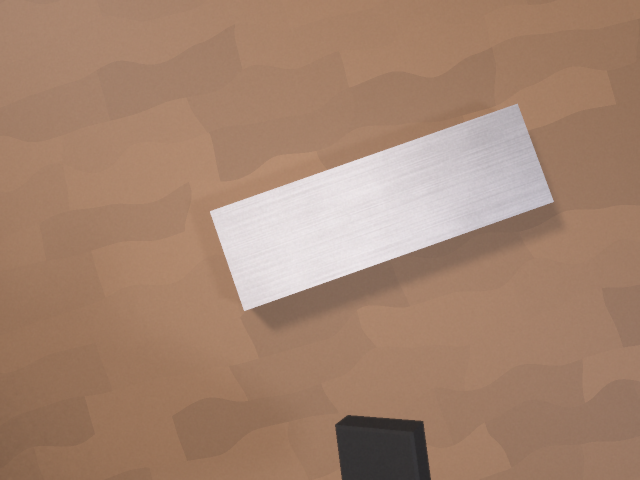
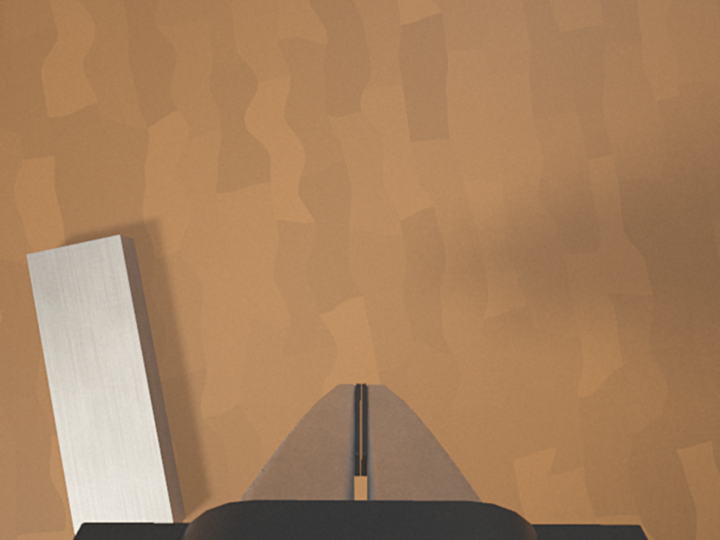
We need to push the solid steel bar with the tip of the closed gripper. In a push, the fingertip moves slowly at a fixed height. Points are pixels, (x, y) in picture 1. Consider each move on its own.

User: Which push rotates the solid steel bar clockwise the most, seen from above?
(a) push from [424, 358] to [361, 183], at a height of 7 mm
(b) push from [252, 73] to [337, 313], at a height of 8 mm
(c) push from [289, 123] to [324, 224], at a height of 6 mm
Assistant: (a)

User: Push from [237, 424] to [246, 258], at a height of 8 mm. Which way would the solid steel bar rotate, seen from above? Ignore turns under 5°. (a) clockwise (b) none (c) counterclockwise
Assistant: a

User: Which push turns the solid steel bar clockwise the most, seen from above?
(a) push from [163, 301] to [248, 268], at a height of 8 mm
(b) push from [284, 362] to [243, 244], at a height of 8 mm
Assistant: (b)

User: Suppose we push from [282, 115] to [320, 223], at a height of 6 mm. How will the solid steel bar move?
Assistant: It slides, and turns counterclockwise by about 25° (seen from above).

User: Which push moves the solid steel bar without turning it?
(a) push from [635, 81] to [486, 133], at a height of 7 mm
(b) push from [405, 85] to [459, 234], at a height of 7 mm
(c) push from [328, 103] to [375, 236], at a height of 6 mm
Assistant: (a)

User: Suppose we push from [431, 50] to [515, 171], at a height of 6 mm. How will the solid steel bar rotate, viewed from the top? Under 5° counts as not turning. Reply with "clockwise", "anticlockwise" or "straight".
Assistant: clockwise

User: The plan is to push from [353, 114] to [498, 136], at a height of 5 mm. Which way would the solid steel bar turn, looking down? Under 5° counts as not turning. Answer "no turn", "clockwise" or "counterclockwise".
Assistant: clockwise
